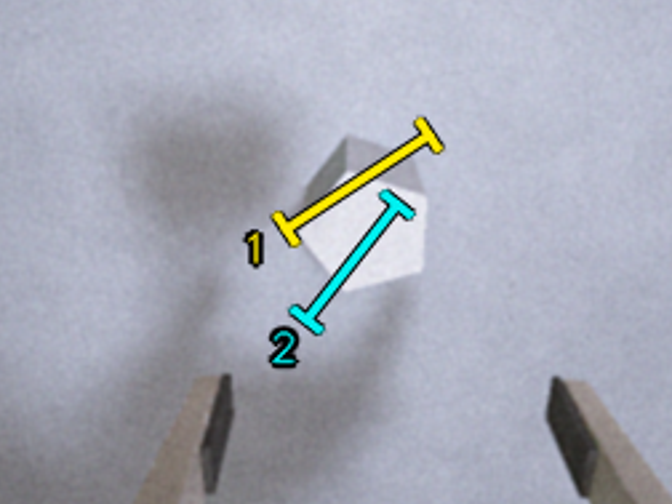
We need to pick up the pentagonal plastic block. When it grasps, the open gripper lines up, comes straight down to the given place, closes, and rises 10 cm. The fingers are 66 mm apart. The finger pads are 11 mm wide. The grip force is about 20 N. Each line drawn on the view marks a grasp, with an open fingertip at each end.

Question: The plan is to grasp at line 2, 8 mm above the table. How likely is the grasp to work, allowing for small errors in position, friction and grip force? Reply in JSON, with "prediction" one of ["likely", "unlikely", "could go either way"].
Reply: {"prediction": "unlikely"}
